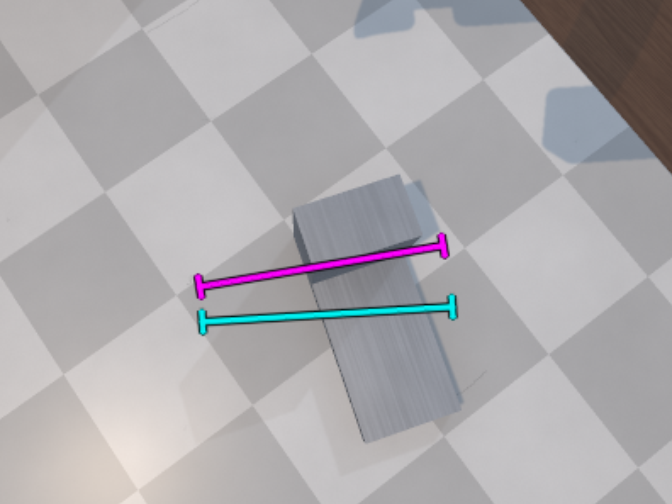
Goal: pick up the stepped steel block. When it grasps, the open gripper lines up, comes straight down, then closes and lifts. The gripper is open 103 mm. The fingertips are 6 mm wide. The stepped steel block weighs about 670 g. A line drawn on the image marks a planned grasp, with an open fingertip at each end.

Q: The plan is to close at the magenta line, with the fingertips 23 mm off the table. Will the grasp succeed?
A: Yes.
